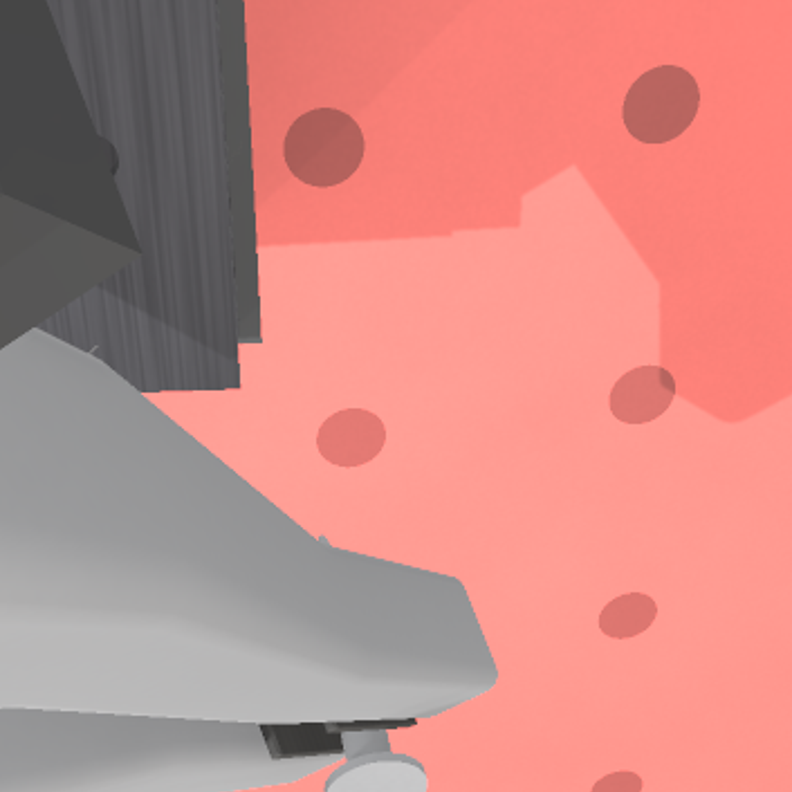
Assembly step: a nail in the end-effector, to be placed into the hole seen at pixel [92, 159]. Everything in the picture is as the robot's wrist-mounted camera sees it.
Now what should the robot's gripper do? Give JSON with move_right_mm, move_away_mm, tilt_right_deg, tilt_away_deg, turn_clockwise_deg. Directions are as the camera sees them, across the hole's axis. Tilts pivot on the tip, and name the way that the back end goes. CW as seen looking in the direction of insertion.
{"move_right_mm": -21.4, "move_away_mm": -33.1, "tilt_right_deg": -6, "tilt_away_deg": -8, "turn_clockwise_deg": 0}
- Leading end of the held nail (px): (322, 536)
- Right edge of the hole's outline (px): (119, 160)
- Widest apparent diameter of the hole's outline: 55 px
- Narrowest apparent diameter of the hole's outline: 49 px
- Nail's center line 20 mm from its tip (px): (355, 690)
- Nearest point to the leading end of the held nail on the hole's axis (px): (84, 224)
